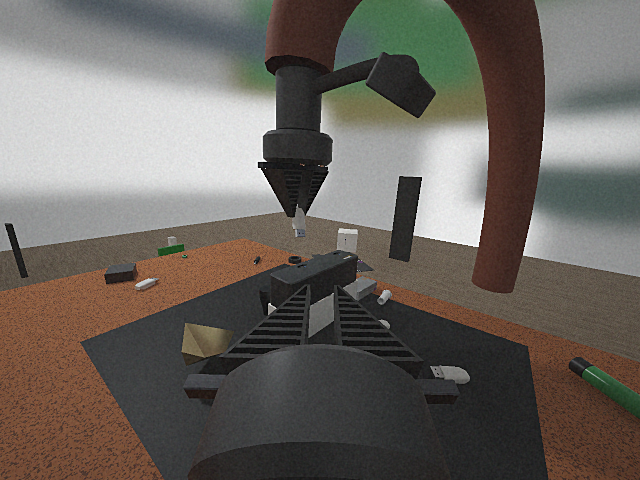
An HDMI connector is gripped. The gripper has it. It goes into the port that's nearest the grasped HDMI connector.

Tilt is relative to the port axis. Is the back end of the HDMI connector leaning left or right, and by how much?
Left, 6°

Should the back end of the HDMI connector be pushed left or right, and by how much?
Right, 6°

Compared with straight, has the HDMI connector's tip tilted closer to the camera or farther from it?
Closer to the camera.

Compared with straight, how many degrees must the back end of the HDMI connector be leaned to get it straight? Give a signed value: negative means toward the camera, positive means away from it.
-20°

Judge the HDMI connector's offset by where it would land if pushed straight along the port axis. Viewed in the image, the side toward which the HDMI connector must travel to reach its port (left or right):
Right

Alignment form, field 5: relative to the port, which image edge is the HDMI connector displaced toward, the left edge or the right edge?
Left edge
